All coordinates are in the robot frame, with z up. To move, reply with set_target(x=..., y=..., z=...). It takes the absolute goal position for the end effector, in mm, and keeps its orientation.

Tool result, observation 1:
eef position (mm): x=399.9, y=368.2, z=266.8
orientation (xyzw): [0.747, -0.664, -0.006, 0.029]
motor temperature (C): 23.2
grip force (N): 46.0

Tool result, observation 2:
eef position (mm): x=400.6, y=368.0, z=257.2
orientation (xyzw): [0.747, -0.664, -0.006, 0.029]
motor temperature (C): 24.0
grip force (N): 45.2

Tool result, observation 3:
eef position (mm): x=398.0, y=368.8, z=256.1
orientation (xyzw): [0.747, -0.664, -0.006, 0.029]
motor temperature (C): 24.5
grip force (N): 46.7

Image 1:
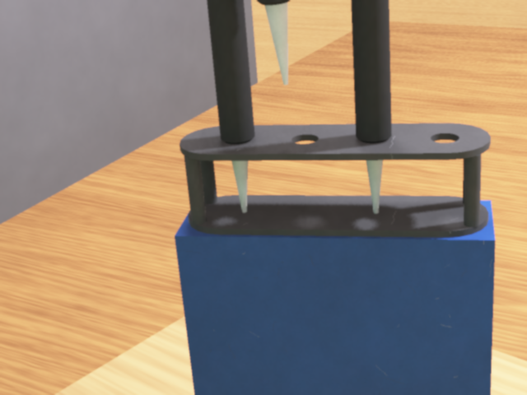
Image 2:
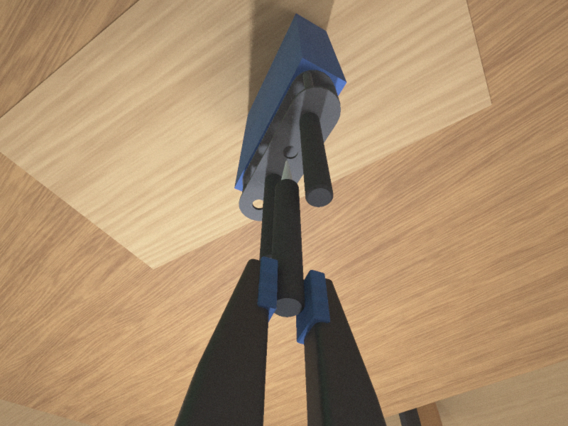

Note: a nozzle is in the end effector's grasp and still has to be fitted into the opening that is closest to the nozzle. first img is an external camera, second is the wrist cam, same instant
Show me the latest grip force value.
46.7 N
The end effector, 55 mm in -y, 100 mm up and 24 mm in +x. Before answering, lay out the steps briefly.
Now at x=398.0, y=368.8, z=256.1
Move by x=24.0, y=-55.0, z=100.0
x: 398.0 + 24.0 = 422.0
y: 368.8 - 55.0 = 313.8
z: 256.1 + 100.0 = 356.1
So: set_target(x=422.0, y=313.8, z=356.1)
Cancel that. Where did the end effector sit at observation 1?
x=399.9, y=368.2, z=266.8
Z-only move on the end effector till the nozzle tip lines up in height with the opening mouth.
set_target(x=398.0, y=368.8, z=236.4)
